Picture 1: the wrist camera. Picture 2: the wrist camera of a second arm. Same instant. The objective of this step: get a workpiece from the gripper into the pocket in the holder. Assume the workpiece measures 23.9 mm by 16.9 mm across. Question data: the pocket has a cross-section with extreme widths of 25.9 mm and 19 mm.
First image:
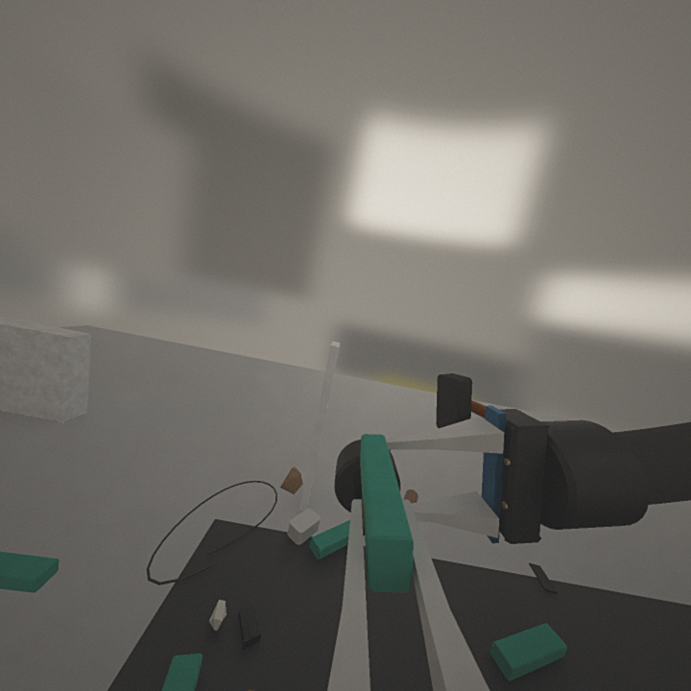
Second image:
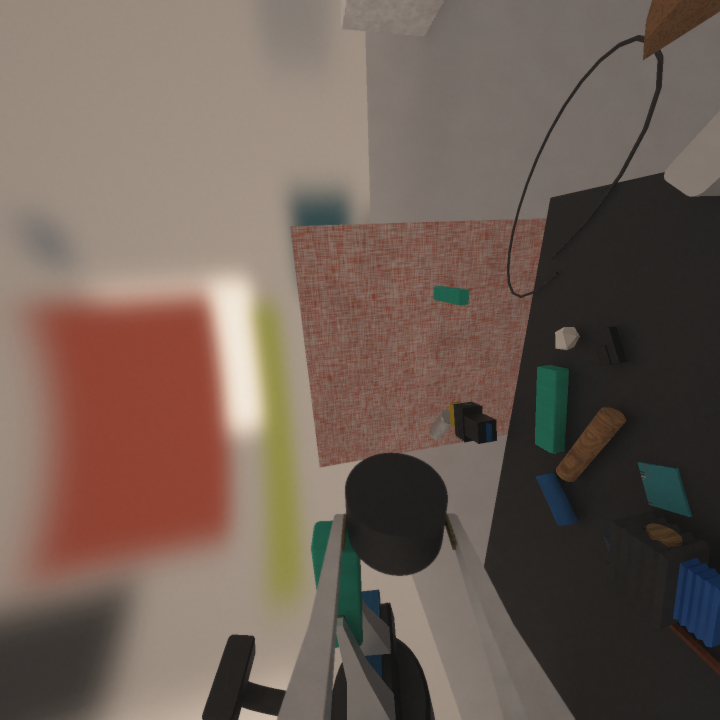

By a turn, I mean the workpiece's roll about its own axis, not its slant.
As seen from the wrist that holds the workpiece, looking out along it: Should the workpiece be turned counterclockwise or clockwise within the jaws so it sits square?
counterclockwise
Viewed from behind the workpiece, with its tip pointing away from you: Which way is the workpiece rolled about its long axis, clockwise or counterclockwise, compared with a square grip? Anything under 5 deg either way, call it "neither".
neither
